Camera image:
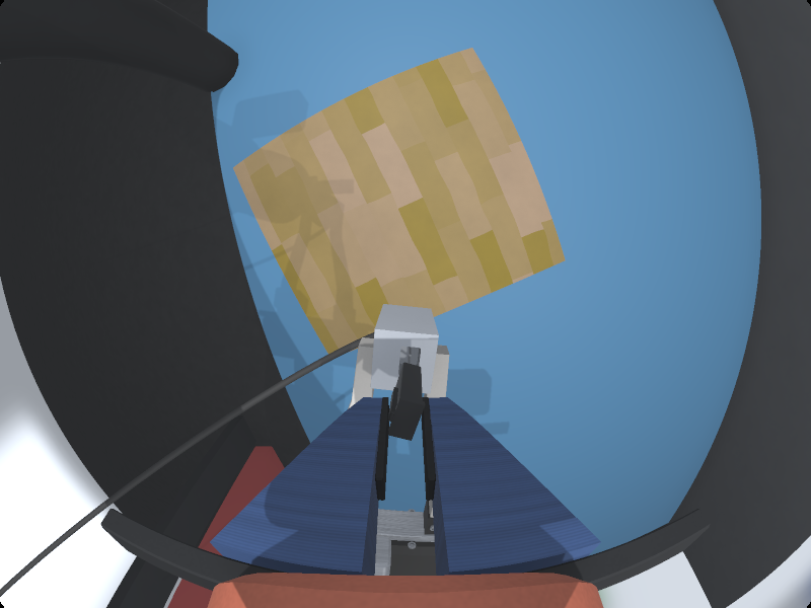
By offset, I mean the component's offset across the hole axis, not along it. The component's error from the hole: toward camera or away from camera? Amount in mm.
Away from camera, 3.3 mm.
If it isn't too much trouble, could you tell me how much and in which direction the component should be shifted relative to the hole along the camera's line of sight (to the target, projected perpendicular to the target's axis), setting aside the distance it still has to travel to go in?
3.3 mm toward the camera
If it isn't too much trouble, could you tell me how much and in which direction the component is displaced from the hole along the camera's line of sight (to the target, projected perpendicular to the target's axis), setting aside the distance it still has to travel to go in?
3.3 mm away from the camera
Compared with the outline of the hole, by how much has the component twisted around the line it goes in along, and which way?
Clockwise, 10°.
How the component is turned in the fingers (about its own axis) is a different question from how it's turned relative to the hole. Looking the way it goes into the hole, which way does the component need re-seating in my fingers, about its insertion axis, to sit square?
Counterclockwise
